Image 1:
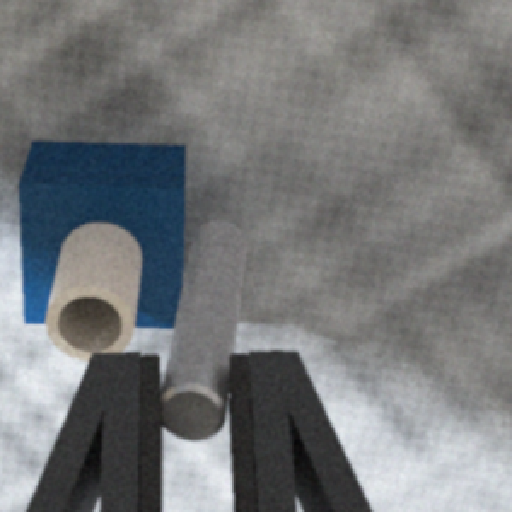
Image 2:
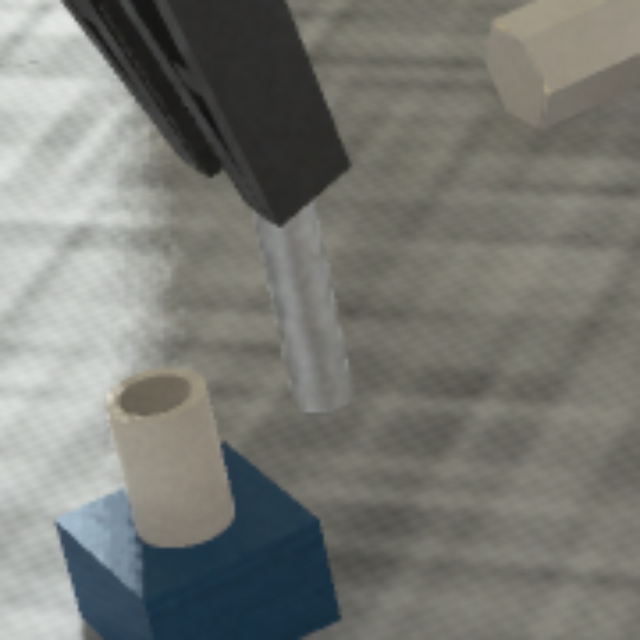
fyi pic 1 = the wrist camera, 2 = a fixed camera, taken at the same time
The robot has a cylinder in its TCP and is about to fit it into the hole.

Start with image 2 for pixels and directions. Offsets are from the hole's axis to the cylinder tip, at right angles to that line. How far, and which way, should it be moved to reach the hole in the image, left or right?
13.9 mm left

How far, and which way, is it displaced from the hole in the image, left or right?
13.9 mm right

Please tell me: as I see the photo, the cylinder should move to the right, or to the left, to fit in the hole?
To the left

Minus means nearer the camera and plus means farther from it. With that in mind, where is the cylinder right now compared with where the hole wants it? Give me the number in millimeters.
-7.9 mm

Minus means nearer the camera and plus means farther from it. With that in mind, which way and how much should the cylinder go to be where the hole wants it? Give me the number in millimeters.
+7.9 mm

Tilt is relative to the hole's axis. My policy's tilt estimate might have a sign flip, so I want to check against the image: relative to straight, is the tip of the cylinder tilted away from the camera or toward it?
The tip is tilted toward the camera.

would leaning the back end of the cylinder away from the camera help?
no
